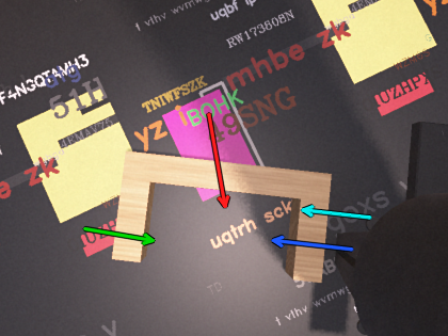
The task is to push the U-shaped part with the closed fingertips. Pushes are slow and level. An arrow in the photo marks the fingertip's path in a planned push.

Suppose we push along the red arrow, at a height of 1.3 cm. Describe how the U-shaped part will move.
It slides along with almost no turn.
